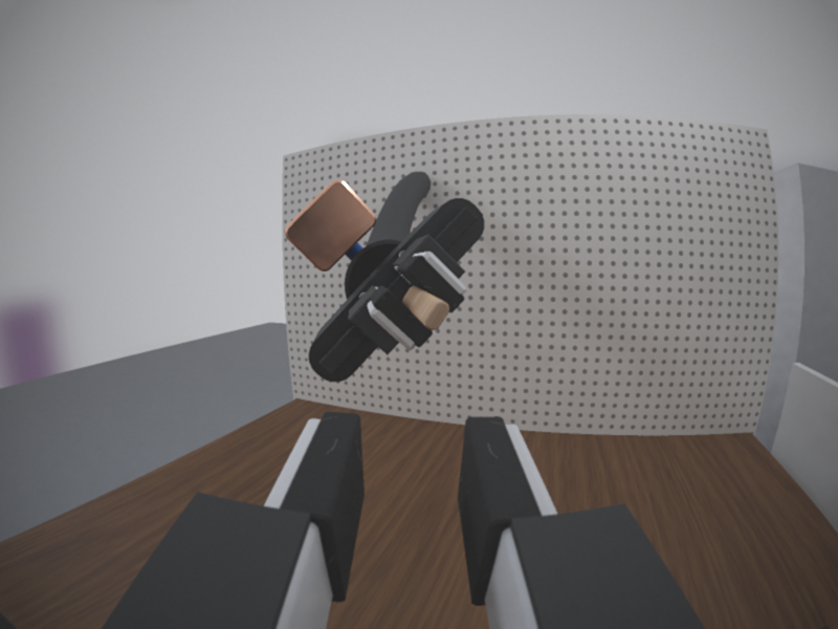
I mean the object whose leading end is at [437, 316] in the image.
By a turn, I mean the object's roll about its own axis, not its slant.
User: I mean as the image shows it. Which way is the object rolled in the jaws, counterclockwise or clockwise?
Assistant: counterclockwise
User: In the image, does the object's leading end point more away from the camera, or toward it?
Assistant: toward
